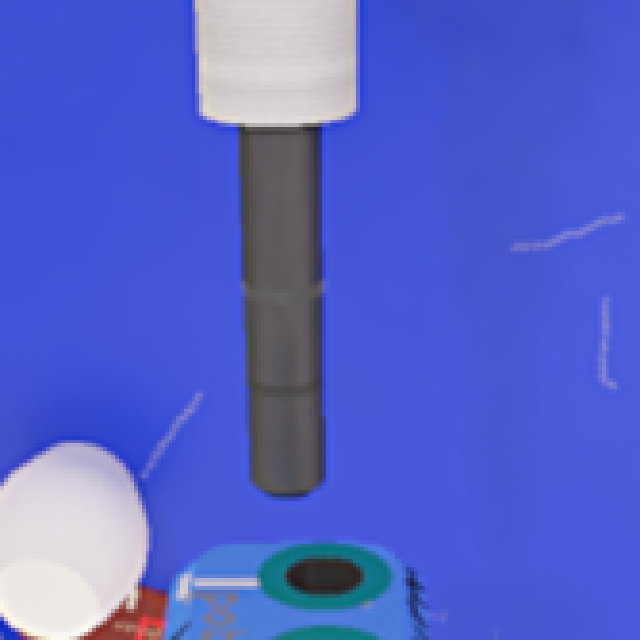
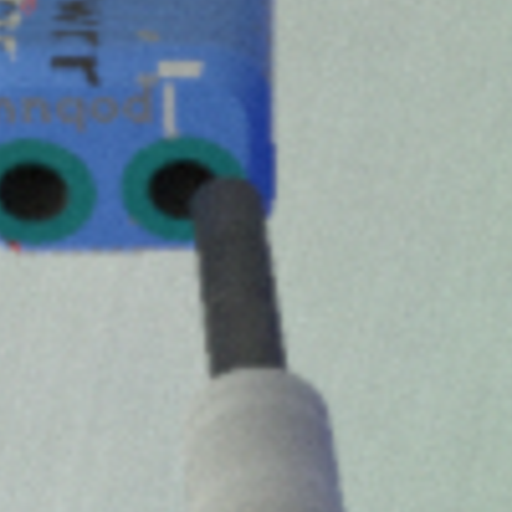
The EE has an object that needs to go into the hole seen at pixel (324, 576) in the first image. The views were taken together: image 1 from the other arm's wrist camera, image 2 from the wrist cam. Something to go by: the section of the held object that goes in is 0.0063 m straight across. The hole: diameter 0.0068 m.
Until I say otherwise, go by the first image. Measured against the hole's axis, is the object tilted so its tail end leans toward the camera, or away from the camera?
Away

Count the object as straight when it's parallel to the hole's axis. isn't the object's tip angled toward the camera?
yes

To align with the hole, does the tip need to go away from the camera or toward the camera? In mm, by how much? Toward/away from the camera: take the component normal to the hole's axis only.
Toward, 4 mm
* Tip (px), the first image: (287, 489)
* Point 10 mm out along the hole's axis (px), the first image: (323, 467)
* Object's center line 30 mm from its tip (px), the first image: (278, 108)
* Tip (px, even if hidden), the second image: (227, 200)
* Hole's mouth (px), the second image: (184, 189)
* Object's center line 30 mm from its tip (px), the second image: (255, 425)
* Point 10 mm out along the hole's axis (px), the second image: (181, 256)
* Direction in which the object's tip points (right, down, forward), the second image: [-0.08, -0.67, 0.74]
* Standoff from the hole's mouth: 6 mm
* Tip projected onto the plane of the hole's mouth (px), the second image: (227, 160)
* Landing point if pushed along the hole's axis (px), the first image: (289, 553)

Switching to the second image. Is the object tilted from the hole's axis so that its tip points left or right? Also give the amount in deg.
Left, 4°

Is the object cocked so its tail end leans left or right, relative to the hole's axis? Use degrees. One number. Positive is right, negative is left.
4
